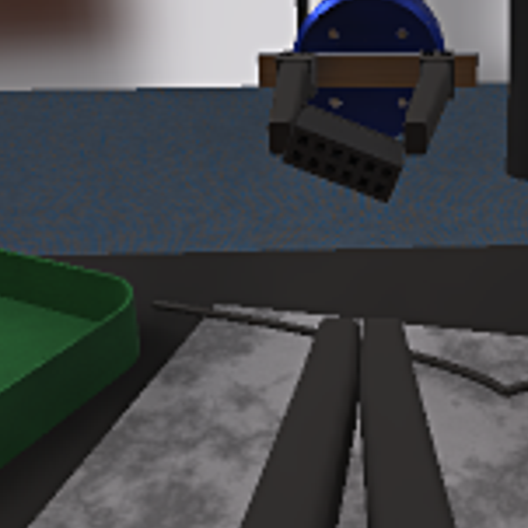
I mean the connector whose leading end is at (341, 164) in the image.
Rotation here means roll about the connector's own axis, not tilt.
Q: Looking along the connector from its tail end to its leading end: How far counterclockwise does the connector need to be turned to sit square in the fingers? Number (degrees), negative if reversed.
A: -23
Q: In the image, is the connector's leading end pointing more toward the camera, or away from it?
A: toward
